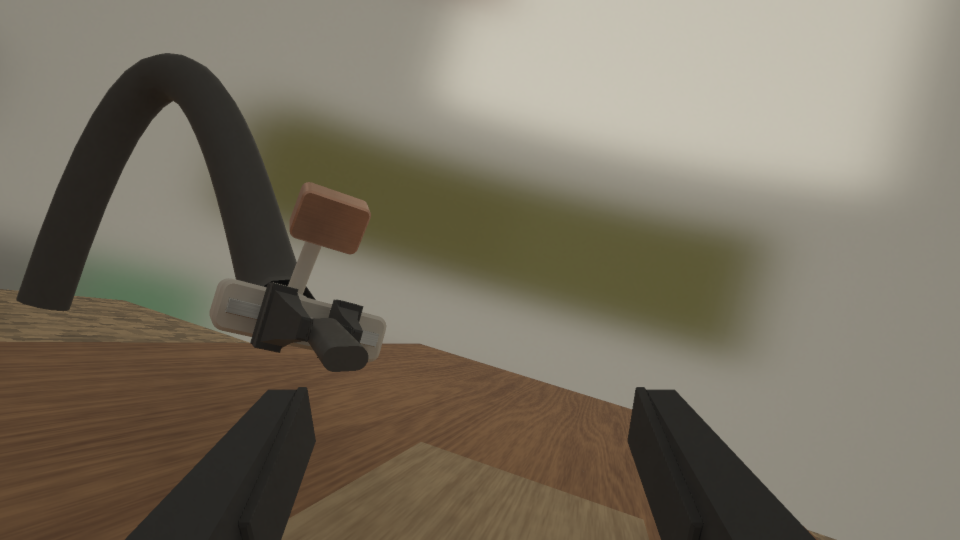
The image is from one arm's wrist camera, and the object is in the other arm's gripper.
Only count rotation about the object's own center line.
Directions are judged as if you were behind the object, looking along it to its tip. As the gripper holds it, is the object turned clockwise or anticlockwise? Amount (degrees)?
Clockwise, 15°
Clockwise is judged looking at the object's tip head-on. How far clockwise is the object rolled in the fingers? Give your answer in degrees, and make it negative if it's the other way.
-15
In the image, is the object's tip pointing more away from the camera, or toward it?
Toward
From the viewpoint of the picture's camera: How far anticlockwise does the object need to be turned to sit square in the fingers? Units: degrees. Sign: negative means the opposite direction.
-15
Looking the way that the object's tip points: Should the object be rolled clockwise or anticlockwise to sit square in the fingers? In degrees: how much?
Anticlockwise, 15°
